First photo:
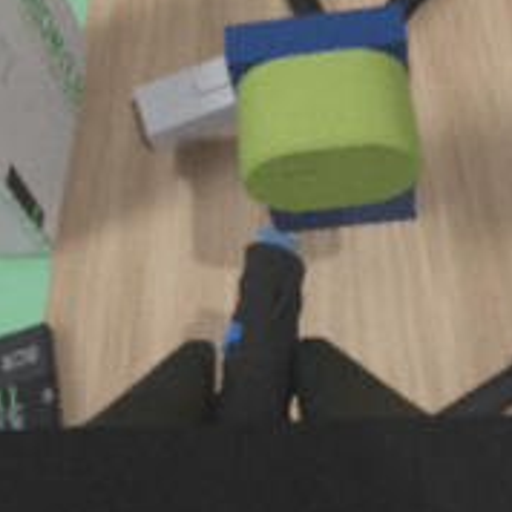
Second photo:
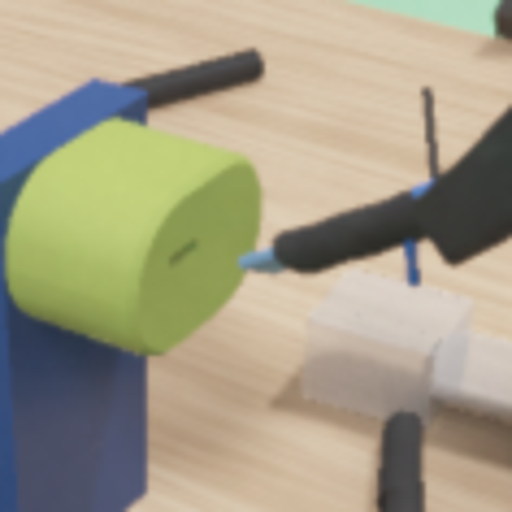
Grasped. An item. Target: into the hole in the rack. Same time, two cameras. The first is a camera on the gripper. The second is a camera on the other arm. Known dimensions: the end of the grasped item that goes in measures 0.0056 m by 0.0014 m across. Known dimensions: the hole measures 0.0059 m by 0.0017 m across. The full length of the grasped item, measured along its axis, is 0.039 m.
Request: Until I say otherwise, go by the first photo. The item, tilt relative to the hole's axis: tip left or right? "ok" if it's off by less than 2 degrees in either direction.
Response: right
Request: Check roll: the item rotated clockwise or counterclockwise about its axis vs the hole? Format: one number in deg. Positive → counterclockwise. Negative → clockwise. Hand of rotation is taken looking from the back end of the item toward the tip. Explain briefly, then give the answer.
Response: Across its tip, its midline runs from (260, 228) to (297, 244)
Matched to the hole, that would run from (258, 237) to (299, 235)
So it's rolled about 31° clockwise
Final answer: -31
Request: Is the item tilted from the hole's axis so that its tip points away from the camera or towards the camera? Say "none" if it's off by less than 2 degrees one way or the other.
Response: away
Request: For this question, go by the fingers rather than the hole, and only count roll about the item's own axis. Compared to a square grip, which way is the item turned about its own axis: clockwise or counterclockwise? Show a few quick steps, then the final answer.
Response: Across its tip, its midline runs from (260, 228) to (297, 244)
Square in the fingers, that would run from (258, 235) to (299, 237)
So it's rolled about 24° clockwise
Final answer: clockwise
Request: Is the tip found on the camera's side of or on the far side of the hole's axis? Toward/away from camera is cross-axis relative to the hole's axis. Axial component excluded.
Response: camera's side
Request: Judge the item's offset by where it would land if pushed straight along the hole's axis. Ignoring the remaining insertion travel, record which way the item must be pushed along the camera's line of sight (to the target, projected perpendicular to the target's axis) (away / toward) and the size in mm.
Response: Away, 3.6 mm
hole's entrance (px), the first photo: (303, 175)
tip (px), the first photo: (278, 236)
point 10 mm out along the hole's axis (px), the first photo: (309, 237)
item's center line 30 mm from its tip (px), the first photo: (257, 386)
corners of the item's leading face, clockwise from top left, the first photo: (262, 224), (299, 240), (295, 248), (258, 232)
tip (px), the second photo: (258, 266)
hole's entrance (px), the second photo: (183, 254)
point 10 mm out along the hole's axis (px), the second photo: (264, 280)
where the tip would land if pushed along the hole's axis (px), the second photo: (163, 236)
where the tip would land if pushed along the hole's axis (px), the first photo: (274, 164)
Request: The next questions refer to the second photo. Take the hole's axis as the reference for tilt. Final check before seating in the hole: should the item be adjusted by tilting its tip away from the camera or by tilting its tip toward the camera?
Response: It should be adjusted by tilting its tip 22° toward the camera.
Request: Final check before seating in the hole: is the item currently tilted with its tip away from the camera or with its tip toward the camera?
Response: It is tilted with its tip 22° away from the camera.
